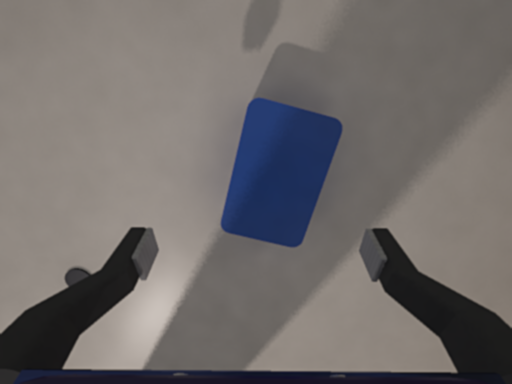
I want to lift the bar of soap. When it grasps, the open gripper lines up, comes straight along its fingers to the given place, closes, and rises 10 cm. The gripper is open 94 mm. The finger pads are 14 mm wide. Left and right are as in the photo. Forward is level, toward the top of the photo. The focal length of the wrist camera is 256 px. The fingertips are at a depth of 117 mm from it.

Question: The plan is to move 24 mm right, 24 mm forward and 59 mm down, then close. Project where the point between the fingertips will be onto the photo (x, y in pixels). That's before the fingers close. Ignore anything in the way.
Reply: (295, 160)

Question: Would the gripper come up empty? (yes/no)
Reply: no
